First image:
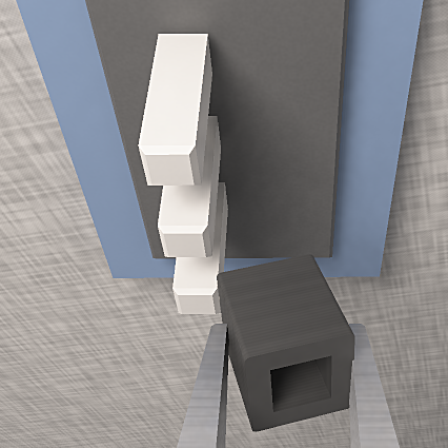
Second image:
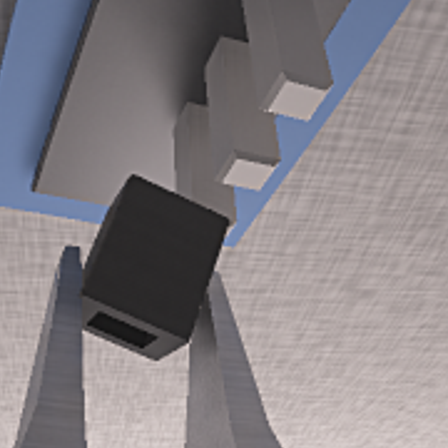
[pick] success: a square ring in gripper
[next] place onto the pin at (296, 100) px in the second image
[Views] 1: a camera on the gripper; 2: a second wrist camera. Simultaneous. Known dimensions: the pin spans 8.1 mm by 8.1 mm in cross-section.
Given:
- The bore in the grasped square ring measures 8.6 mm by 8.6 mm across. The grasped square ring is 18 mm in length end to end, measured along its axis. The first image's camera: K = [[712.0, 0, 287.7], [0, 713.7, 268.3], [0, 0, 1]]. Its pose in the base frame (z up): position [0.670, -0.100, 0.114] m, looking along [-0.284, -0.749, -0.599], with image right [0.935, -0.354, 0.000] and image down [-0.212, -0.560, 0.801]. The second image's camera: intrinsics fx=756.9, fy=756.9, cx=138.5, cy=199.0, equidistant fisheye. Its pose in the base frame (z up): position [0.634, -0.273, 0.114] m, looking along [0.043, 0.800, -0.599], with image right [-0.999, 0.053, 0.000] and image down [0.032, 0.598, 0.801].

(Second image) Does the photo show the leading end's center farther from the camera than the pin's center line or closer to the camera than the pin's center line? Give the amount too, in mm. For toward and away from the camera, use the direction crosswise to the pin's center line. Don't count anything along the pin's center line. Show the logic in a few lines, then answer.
The second image: leading end at [166, 214], pin at [296, 100]
The first image: leading end at [267, 299], pin at [197, 304]
Let g be the gap along the axis, d the offset away from the second image's camera, and s the offset to the right in the second image
s ≈ -20.1 mm
In the second image it looks 12.5 mm out along the axis: 0.73 g + 0.68 d + 0.09 s = 12.5
In the first image it looks -1.7 mm out along the axis: 0.83 g - 0.45 d + 0.32 s = -1.7
Solving: g = 10.8 mm, d = 9.4 mm
=> 9.4 mm farther
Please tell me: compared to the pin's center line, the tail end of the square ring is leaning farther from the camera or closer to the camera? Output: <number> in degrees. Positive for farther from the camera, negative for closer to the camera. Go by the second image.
+6
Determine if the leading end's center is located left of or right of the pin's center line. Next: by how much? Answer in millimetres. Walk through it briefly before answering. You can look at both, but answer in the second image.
Leading end at [166, 214], pin at [296, 100]
Gap along the axis ≈ 10.8 mm
Pushed straight on, it lands at [164, 156]
Its miss has a component of 137.3 px left
Scale that way ≈ 6.82 px/mm
Offset = 137.3 / 6.82 = 20.1 mm
=> 20.1 mm left
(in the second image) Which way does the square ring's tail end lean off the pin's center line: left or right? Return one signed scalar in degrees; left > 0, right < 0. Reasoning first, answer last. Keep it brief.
Leading end at [166, 214]
10 mm back along its center line: [142, 275]
If it were straight, that would be at [167, 274]
The difference has a component of 26.0 px left
At about 7.26 px/mm, that's 26.0 / 7.26 = 3.6 mm
Its tail end leans asin(3.6 / 10) = 21° that way, so its leading end points right
=> +21
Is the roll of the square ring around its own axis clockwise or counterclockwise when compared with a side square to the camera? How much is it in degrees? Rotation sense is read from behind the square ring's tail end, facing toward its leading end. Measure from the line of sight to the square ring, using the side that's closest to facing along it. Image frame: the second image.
9° clockwise
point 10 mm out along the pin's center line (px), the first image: [192, 351]
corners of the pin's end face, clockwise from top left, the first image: [177, 295], [212, 295], [215, 314], [182, 314]
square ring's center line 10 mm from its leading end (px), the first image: [285, 343]
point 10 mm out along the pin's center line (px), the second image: [306, 154]
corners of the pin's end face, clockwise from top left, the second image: [286, 80], [326, 91], [306, 120], [267, 110]
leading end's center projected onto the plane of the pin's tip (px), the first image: [268, 246]
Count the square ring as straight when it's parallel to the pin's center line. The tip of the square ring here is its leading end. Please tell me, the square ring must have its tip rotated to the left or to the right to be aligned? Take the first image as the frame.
To the right.
